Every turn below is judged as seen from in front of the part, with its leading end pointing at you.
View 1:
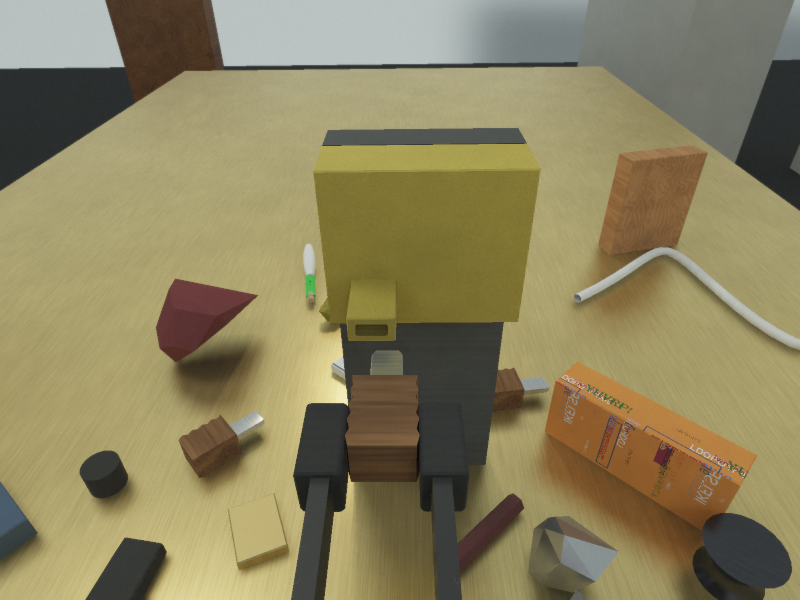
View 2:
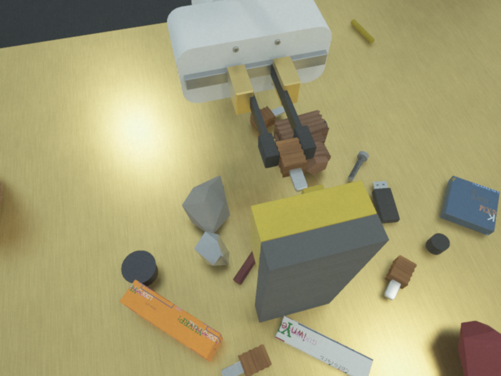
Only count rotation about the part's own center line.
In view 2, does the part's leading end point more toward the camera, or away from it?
Toward
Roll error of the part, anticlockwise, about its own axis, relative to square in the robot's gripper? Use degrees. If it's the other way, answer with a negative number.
0.0
